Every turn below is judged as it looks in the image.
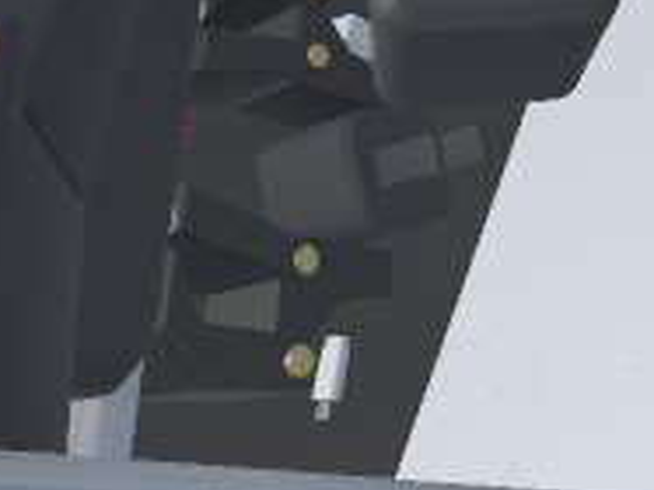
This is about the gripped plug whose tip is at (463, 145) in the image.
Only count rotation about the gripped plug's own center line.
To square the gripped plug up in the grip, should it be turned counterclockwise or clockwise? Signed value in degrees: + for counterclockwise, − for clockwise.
-20

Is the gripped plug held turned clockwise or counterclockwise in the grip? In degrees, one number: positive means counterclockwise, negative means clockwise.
20
